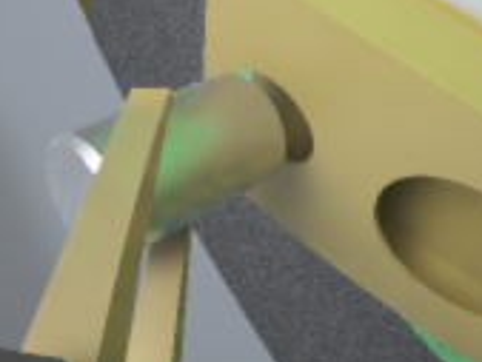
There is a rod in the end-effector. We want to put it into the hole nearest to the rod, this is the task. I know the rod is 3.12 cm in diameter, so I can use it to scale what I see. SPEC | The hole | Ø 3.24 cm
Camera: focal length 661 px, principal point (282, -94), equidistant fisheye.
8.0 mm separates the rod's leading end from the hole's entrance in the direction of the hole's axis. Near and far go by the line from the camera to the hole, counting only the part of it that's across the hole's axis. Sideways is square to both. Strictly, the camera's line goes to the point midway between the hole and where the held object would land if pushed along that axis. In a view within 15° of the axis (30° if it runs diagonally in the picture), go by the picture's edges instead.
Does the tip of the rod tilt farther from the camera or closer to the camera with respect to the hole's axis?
Farther

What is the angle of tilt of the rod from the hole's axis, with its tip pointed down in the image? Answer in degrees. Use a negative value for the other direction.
9

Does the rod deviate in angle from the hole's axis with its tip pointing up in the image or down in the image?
Down
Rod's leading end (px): (245, 125)
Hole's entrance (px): (268, 118)
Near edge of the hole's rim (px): (292, 98)
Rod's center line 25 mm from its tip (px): (176, 158)
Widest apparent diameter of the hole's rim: 115 px
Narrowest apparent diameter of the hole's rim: 58 px
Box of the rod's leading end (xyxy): [209, 77, 284, 170]
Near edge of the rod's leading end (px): (273, 104)
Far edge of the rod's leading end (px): (219, 143)
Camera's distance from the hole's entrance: 18.6 cm
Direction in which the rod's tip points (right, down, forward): [0.63, -0.10, 0.77]
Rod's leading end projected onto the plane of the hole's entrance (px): (264, 109)
